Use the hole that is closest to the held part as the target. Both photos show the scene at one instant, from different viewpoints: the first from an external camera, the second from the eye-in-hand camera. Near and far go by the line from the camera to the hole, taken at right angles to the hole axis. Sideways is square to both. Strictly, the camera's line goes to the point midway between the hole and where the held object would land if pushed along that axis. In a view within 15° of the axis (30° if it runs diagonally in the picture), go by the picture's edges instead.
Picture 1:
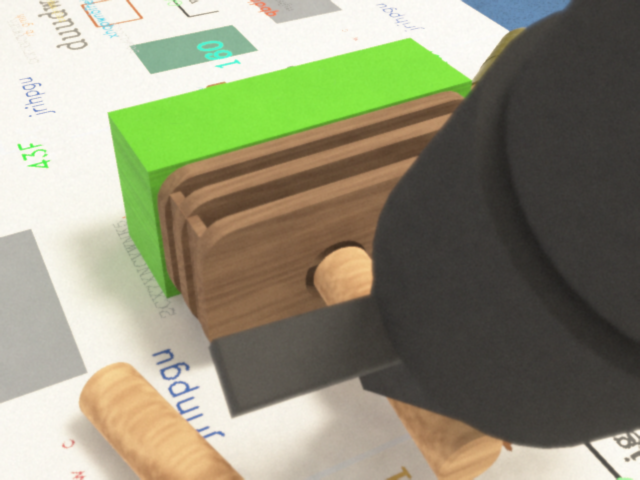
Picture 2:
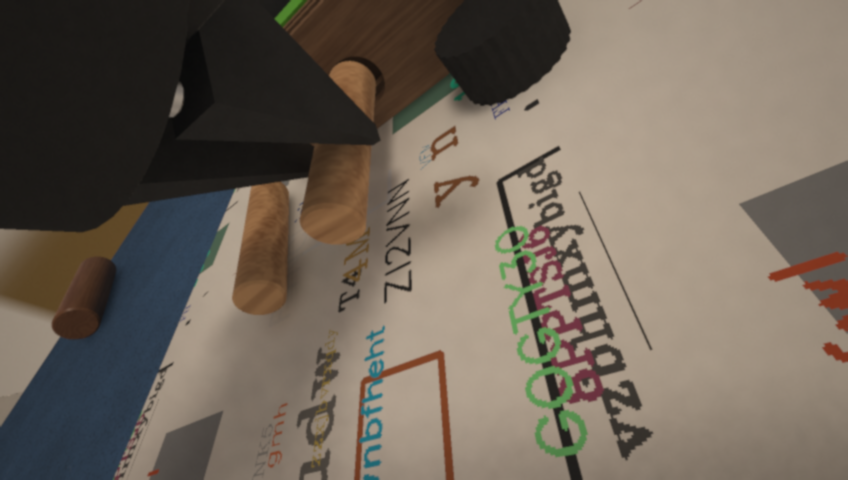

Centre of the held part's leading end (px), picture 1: (339,268)
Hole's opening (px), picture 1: (336,270)
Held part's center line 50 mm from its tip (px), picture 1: (436,410)
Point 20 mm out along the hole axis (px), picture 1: (376,316)
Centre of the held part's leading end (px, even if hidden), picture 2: (352,82)
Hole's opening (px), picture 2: (357,84)
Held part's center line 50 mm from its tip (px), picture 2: (338,184)
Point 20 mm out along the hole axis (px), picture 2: (354,113)
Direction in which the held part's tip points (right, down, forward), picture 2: [-0.04, -0.80, 0.60]
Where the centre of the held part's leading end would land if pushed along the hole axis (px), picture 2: (353,79)
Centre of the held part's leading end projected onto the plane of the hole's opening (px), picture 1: (336,264)
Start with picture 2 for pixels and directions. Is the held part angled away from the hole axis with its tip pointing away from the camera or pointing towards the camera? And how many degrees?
Towards, 5 degrees
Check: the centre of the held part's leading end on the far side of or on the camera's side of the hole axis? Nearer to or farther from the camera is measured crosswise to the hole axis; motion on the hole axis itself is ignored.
Camera's side
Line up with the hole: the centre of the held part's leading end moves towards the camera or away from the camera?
Away
